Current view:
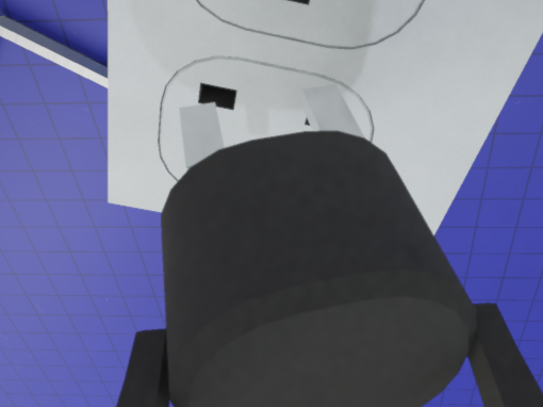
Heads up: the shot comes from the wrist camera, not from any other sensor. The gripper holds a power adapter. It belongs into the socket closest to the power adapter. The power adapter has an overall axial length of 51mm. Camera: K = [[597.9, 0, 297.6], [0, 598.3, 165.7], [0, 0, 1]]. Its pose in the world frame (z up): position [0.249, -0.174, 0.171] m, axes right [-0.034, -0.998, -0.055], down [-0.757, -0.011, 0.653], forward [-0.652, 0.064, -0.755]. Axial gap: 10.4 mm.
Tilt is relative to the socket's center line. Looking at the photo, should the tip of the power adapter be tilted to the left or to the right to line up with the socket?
To the right.
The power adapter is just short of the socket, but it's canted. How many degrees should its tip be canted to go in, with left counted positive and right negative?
-15°
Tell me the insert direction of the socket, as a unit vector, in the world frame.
[0.00, 0.00, -1.00]
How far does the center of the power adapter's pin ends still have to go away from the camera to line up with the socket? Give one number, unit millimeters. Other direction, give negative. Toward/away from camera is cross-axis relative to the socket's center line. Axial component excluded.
+7.8
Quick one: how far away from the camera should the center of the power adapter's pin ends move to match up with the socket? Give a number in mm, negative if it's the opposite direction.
+7.8
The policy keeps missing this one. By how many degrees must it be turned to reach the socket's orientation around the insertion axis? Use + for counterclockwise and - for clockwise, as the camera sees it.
-14°
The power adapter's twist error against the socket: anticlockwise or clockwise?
The twist error is anticlockwise.
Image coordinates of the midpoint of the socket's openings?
(263, 143)
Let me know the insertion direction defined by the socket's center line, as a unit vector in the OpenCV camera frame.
[0.06, -0.65, 0.76]
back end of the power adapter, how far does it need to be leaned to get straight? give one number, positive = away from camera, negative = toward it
+6°
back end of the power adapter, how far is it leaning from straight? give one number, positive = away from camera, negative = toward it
-6°
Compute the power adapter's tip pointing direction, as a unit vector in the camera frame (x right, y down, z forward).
[-0.21, -0.59, 0.78]
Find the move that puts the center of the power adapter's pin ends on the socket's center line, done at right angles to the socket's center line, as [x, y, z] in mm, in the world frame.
[-7.6, 1.6, 0.0]
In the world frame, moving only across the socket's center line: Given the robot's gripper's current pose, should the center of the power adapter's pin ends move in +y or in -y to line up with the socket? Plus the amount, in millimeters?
1.6 mm +y
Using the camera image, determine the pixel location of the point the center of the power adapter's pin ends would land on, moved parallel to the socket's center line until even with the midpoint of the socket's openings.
(268, 114)
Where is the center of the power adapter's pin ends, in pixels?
(263, 146)
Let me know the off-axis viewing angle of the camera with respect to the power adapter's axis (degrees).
36
